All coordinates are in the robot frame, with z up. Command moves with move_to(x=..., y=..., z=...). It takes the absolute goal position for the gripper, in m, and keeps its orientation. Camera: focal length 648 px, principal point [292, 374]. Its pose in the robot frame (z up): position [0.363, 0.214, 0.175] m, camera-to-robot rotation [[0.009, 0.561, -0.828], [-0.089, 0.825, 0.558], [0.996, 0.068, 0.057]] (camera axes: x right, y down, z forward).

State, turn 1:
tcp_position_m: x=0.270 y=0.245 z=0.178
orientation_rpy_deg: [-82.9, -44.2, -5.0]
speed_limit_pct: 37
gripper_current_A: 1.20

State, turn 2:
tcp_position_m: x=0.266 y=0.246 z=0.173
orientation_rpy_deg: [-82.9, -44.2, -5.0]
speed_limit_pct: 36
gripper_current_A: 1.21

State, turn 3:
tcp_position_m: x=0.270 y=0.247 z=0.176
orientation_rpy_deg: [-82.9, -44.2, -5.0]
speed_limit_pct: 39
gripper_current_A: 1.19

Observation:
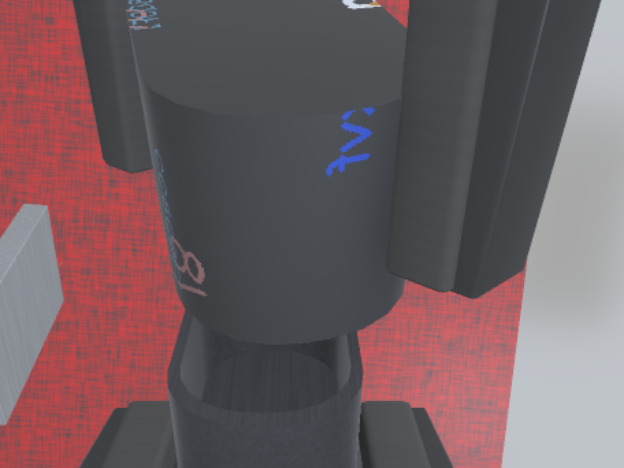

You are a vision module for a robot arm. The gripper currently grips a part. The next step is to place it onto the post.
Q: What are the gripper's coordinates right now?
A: x=0.270 y=0.247 z=0.176

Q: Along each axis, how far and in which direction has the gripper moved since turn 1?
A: x=0.000 y=0.002 z=-0.002
